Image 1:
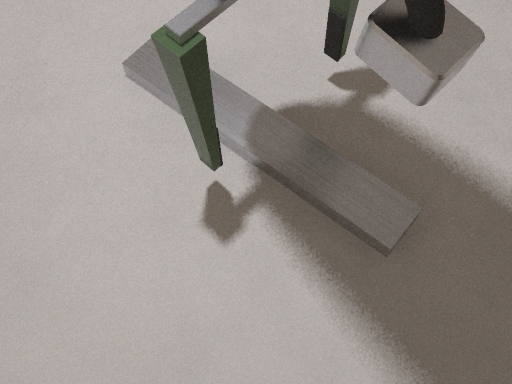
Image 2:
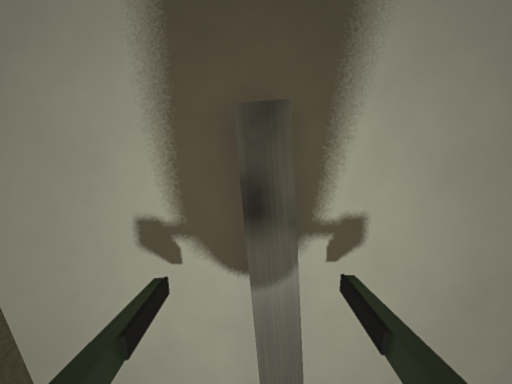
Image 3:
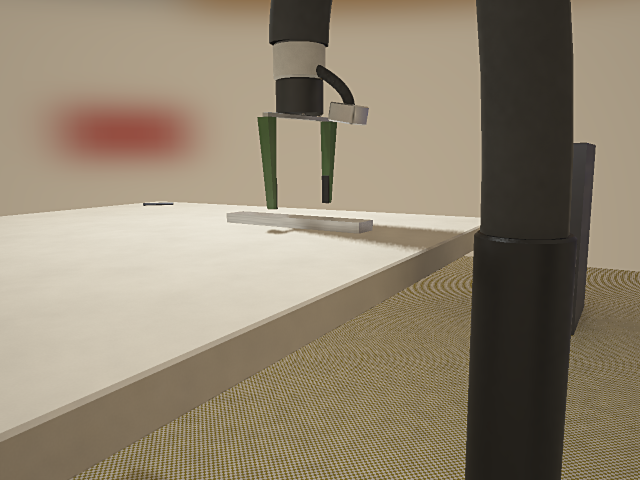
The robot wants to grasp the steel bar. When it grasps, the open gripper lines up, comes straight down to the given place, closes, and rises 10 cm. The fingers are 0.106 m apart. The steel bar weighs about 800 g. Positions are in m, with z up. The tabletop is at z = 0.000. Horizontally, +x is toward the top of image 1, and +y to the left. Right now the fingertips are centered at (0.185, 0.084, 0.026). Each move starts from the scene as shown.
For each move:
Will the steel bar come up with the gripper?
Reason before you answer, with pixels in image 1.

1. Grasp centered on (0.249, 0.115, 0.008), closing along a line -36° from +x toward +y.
Open fingertips: (184, 97) and (274, 2)
Their height above the table: 0.008 m
Way in: a finger hits the steel bar at (188, 98).
Answer: No.

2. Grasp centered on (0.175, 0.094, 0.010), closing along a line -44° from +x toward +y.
Open fingertips: (202, 186) and (314, 85)
Their height above the table: 0.010 m
Way in: clear.
The fingers overlap it by 0.003 m from their tips.
Width at the pads: 0.034 m
Once gripped, the pads press on it head-on.
Weight: about 800 g
Center of mass: (261, 135), 0.000 m horizontally from the middle of where it's gripped
The pads can hold that.
Answer: Yes.

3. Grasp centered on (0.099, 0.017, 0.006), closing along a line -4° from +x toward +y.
Open fingertips: (395, 330) and (388, 165)
Their height above the table: 0.006 m
Way in: clear.
The fingers overlap it by 0.007 m from their tips.
They meet a corner or a slope.
That's too steep for friction to hold.
Answer: No.

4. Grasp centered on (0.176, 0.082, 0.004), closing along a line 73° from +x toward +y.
Open fingertips: (202, 119) and (357, 156)
Their height above the table: 0.004 m
Way in: a finger hits the steel bar at (198, 116).
Answer: No.
